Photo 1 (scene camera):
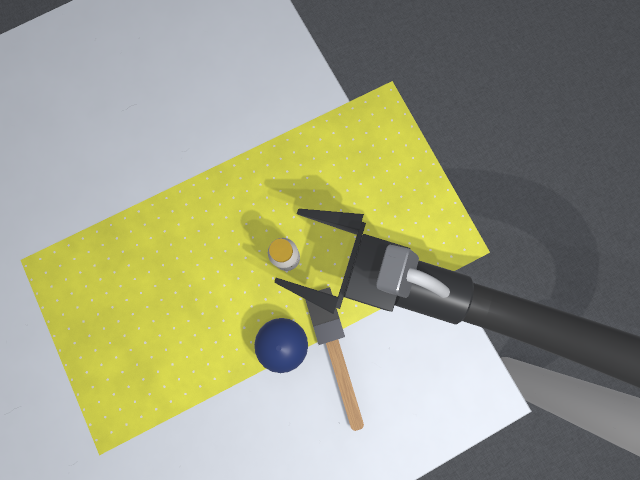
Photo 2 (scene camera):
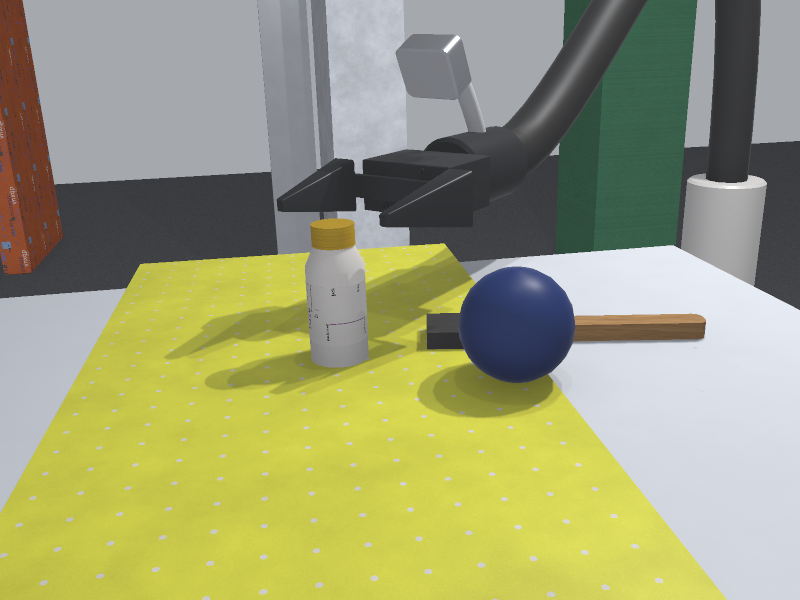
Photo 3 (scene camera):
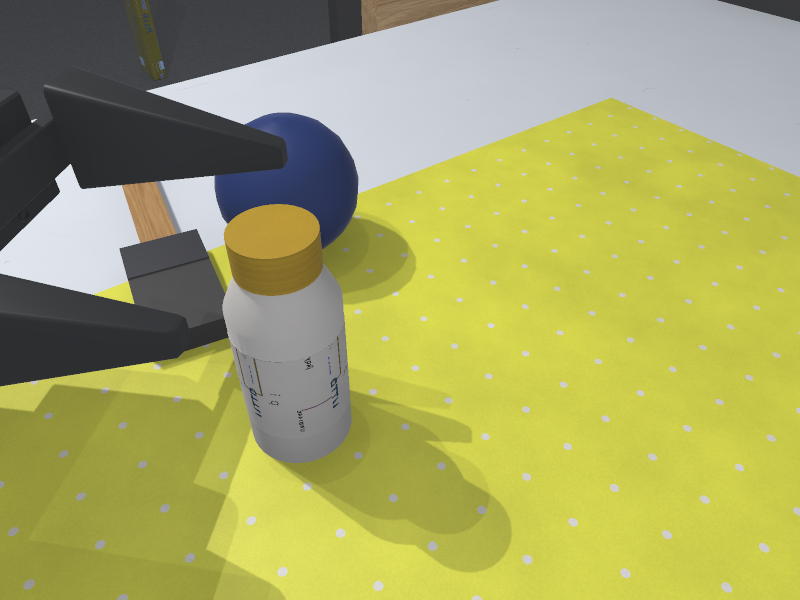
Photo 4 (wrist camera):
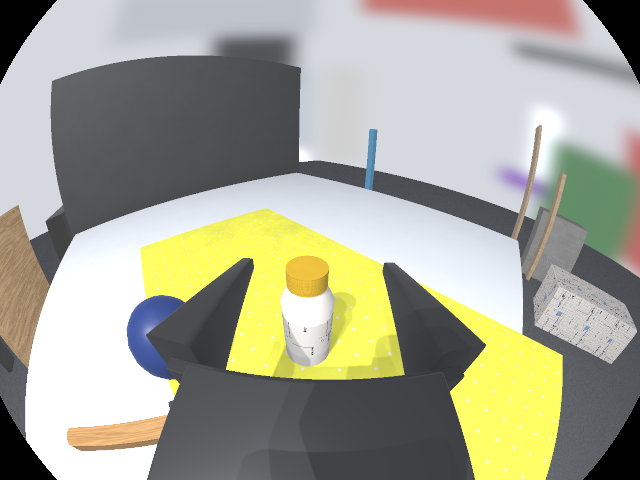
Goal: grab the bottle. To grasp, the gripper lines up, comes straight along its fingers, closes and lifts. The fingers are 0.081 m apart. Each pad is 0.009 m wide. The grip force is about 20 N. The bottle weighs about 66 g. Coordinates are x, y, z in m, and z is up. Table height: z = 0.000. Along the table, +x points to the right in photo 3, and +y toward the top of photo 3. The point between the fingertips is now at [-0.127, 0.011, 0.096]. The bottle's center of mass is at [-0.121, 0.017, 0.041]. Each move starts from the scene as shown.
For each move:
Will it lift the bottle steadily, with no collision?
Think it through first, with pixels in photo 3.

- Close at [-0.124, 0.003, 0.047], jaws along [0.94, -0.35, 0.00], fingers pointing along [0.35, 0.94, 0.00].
Open fingertips: [168, 334] and [388, 400]
Their height above the table: 0.047 m
Way in: clear.
The fingers overlap it by 0.005 m from their tips.
They meet a corner or a slope.
That's too steep for friction to hold.
Answer: No.

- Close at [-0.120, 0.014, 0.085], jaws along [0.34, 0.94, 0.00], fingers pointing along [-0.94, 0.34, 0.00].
Open fingertips: [196, 342] and [331, 185]
Their height above the table: 0.085 m
Way in: clear.
The fingers overlap it by 0.013 m from their tips.
Width at the pads: 0.027 m
Once gripped, the pads press on it about 5° from head-on.
Weight: about 66 g
Center of mass: [290, 347]
The pads can hold that.
Answer: Yes.

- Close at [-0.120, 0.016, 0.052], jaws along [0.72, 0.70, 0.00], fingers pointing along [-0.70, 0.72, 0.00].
Open fingertips: [179, 390] and [376, 273]
Their height above the table: 0.052 m
Way in: clear.
The fingers overlap it by 0.019 m from their tips.
Width at the pads: 0.037 m
Once gripped, the pads press on it head-on.
Weight: about 66 g
Center of mass: [290, 347]
The pads can hold that.
Answer: Yes.
